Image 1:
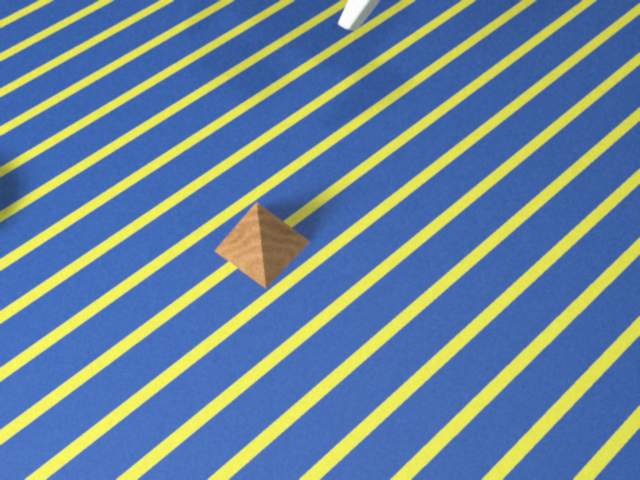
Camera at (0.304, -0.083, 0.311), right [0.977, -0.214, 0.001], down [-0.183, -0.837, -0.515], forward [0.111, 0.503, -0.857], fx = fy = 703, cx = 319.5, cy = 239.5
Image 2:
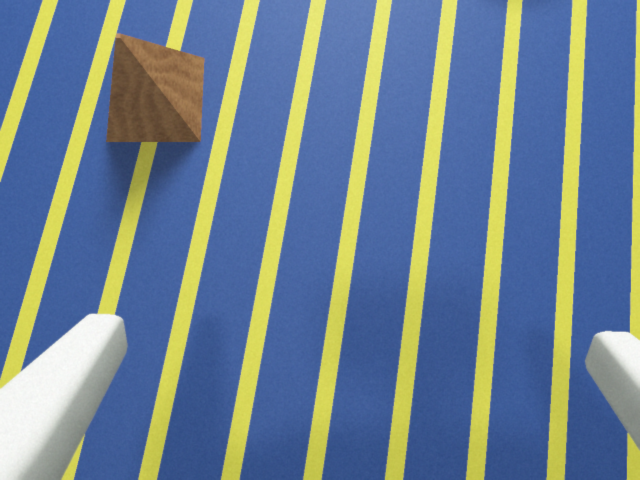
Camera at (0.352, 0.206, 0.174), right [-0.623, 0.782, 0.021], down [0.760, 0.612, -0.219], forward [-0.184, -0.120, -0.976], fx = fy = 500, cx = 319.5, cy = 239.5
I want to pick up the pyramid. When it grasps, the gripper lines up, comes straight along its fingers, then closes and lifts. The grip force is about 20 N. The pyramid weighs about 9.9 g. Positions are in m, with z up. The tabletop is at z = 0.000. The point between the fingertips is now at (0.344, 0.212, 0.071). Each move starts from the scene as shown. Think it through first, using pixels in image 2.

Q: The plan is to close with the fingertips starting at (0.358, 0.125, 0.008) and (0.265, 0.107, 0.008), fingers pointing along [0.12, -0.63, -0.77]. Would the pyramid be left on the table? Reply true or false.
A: Open fingertips: (113, 215) and (249, 5)
Their height above the table: 0.008 m
Way in: clear.
The fingers overlap it by 0.006 m from their tips.
They meet a corner or a slope.
That's too steep for friction to hold.
Answer: true

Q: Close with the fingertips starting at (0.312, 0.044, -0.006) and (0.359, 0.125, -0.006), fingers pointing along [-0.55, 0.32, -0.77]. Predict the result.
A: Open fingertips: (60, 19) and (126, 229)
Their height above the table: -0.006 m
Way in: a finger hits the table at (94, 238).
Answer: A finger hits the table on the way in.

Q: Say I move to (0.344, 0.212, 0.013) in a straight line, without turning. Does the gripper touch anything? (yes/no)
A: Path of the gripper's tip: (358, 341) to (340, 345)
Height above the table: 0.071 m to 0.013 m
Nothing is in the way.
Answer: no

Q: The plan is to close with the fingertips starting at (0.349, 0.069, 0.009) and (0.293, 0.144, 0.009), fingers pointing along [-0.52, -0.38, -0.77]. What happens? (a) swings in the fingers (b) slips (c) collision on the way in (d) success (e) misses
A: Open fingertips: (13, 100) and (277, 110)
Their height above the table: 0.009 m
Way in: clear.
The fingers overlap it by 0.009 m from their tips.
Width at the pads: 0.027 m
Once gripped, the pads press on it about 25° from head-on.
Weight: about 9.9 g
Center of mass: (147, 85)
The pads can hold that.
Answer: d

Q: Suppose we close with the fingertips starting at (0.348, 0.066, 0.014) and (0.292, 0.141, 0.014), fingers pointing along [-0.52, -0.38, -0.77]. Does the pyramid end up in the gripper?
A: Open fingertips: (1, 86) and (272, 97)
Their height above the table: 0.014 m
Way in: clear.
The fingers overlap it by 0.009 m from their tips.
Width at the pads: 0.024 m
Once gripped, the pads press on it about 25° from head-on.
Weight: about 9.9 g
Center of mass: (147, 85)
The pads can hold that.
Answer: Yes

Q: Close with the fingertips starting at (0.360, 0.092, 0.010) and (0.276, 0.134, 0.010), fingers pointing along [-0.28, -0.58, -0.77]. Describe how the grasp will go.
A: Open fingertips: (38, 161) and (286, 60)
Their height above the table: 0.010 m
Way in: clear.
The fingers overlap it by 0.007 m from their tips.
They meet a corner or a slope.
That's too steep for friction to hold.
Answer: It slips out as the fingers close.

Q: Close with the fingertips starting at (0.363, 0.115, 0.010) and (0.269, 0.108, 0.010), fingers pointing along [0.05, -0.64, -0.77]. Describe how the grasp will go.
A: Open fingertips: (80, 207) and (244, 9)
Their height above the table: 0.010 m
Way in: clear.
The fingers overlap it by 0.010 m from their tips.
They meet a corner or a slope.
That's too steep for friction to hold.
Answer: It slips out as the fingers close.
